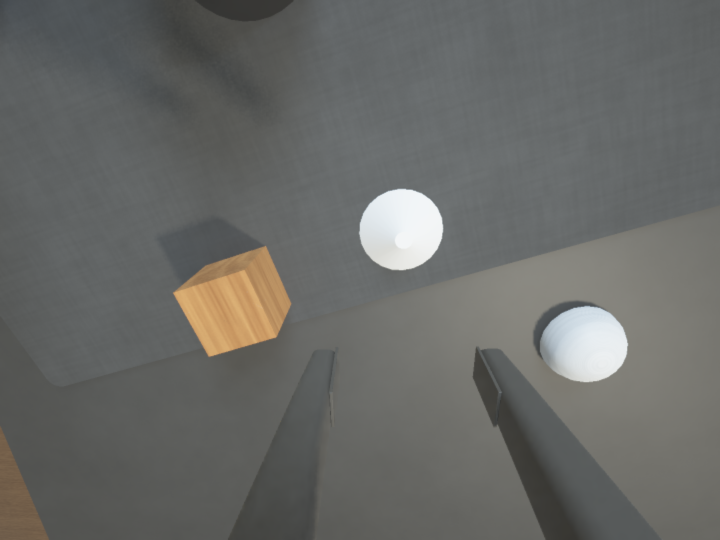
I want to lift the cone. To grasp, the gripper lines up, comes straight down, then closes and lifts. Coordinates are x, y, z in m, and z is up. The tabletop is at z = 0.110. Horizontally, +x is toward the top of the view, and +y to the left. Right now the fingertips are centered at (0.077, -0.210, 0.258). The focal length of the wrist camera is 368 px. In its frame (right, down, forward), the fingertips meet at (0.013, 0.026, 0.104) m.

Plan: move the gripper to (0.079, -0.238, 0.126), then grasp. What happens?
A finger hits the cone on the way in.

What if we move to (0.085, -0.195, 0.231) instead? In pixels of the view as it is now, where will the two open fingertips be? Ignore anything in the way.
(301, 294) and (411, 293)

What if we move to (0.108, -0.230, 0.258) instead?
(414, 259) and (566, 258)

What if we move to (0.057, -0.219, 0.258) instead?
(369, 418) and (495, 418)

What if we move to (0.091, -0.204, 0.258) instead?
(317, 316) and (458, 315)

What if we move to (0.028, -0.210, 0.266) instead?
(340, 509) and (463, 510)

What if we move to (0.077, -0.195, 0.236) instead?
(300, 322) and (412, 321)

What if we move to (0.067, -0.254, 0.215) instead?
(456, 320) and (553, 319)

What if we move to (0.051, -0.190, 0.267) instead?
(269, 454) and (401, 454)
